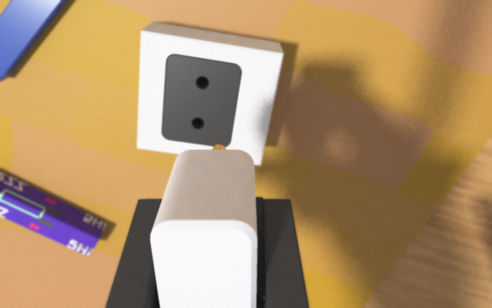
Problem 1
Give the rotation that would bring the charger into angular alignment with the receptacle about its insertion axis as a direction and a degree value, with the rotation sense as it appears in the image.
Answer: clockwise 9.1 deg
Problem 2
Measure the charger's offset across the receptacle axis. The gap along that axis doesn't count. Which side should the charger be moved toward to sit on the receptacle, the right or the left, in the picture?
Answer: left
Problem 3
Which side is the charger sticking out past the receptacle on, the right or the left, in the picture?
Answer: right
